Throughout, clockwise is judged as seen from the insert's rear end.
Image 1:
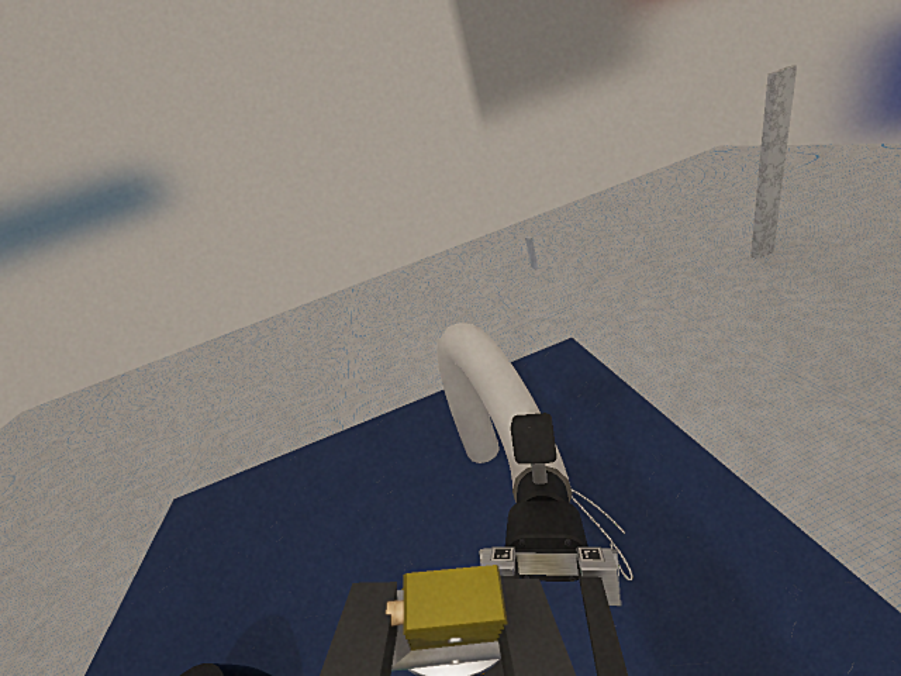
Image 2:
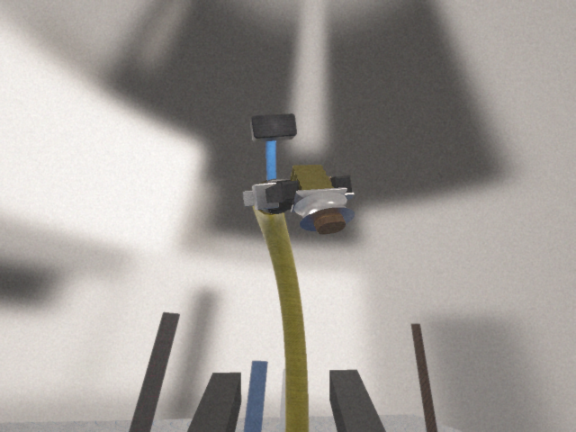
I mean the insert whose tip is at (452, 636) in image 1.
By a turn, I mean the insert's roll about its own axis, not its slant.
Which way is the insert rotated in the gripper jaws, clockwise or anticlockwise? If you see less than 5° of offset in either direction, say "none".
none
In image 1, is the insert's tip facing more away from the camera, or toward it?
away
